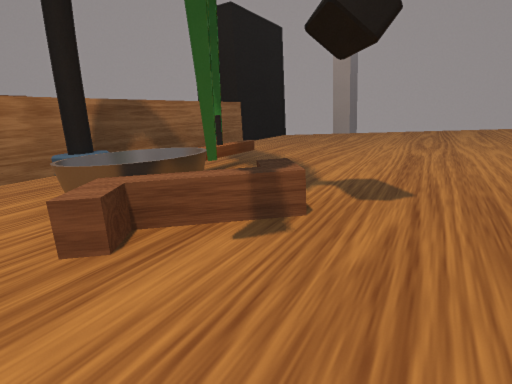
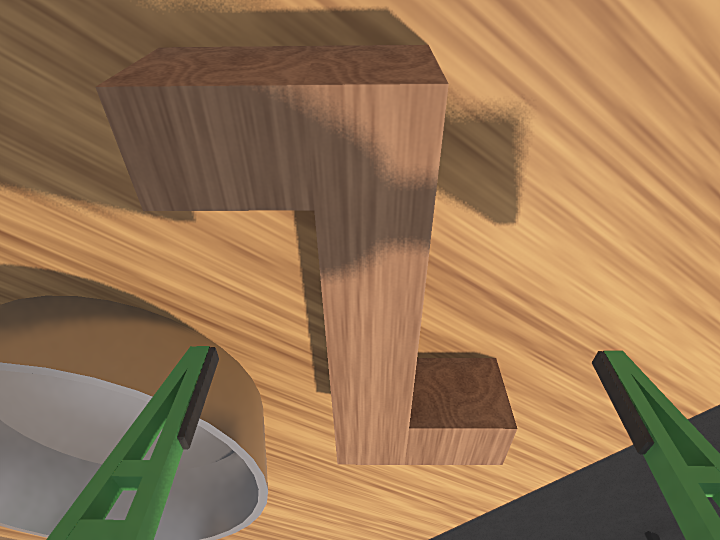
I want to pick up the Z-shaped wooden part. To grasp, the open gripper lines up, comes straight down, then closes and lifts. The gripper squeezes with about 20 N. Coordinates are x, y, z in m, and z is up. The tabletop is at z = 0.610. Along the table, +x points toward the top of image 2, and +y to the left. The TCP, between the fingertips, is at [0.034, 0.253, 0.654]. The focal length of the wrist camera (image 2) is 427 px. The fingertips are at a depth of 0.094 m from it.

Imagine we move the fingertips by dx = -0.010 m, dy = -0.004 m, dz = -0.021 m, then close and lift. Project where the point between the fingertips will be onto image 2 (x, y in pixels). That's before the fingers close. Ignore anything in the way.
[410, 318]

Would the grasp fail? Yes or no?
No
